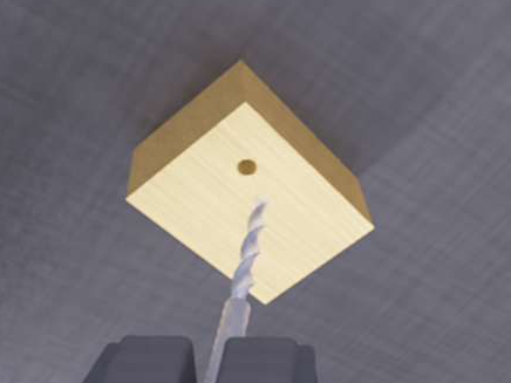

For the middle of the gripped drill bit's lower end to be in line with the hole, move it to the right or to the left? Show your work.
Leading end at (263, 199), hole at (247, 168)
Gap along the axis ≈ 8.4 mm
Pushed straight in, it lands at (260, 175)
Its miss has a component of 12.0 px to the right
Scale that way ≈ 4.82 px/mm
Offset = 12.0 / 4.82 = 2.5 mm
Final answer: Left
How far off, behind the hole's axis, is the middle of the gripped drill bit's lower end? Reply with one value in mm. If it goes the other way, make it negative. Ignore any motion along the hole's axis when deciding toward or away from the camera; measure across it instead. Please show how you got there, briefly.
Leading end at (263, 199), hole at (247, 168)
Gap along the axis ≈ 8.4 mm
Pushed straight in, it lands at (260, 175)
Its miss has a component of 8.7 px away from the viewer
Scale that way ≈ 4.0 px/mm
Offset = 8.7 / 4.0 = 2.2 mm
Final answer: 2.2
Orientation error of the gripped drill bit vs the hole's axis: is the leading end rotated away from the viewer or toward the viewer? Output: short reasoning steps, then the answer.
Leading end at (263, 199)
30 mm back along its center line: (242, 284)
If it were straight, that would be at (276, 306)
The difference has a component of 22.0 px toward the viewer
At about 4.51 px/mm, that's 22.0 / 4.51 = 4.9 mm
Its tail end leans asin(4.9 / 30) = 9° that way, so its leading end points away from the viewer
Final answer: Away
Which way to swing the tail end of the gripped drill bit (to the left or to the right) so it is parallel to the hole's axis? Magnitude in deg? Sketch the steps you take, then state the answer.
Leading end at (263, 199)
30 mm back along its center line: (242, 284)
If it were straight, that would be at (276, 306)
The difference has a component of 31.1 px to the left
At about 6.28 px/mm, that's 31.1 / 6.28 = 5.0 mm
Its tail end leans asin(5.0 / 30) = 10° that way, so its leading end points to the right
Final answer: Right, 10°
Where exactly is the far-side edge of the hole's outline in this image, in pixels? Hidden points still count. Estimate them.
(248, 176)
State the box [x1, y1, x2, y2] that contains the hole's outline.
[237, 160, 257, 176]
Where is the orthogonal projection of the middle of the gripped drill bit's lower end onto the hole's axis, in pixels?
(249, 191)
